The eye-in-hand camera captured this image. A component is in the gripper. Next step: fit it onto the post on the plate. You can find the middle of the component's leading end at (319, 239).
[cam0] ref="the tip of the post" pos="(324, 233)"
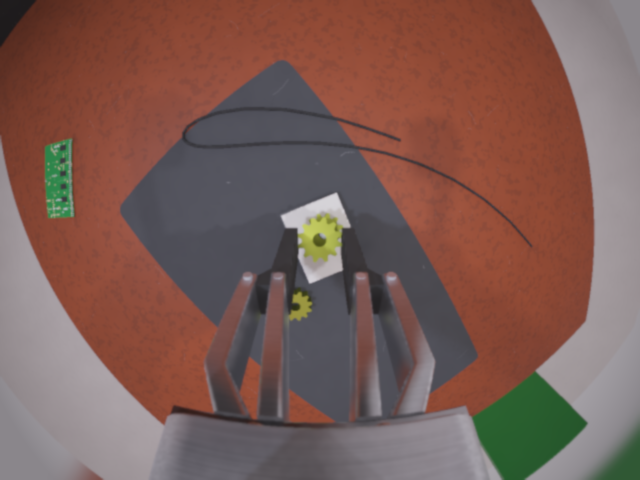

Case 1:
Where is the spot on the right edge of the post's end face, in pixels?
(330, 233)
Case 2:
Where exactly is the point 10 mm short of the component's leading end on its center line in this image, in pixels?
(319, 240)
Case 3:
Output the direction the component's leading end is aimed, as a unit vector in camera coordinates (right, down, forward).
[0.02, -0.01, 1.00]
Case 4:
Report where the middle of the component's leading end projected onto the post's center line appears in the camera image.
(325, 233)
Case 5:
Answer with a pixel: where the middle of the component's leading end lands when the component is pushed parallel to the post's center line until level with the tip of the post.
(319, 239)
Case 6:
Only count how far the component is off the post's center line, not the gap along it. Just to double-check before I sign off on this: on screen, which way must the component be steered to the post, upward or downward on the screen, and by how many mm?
Upward, 4 mm
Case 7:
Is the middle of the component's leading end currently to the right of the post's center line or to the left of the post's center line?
Left
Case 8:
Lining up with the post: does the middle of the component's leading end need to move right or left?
Right
